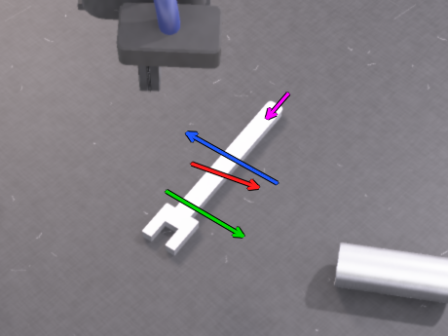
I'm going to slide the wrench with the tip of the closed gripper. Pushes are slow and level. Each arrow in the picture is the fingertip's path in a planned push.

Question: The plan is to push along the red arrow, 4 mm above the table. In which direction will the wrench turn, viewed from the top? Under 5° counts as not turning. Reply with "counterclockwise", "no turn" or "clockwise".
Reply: clockwise
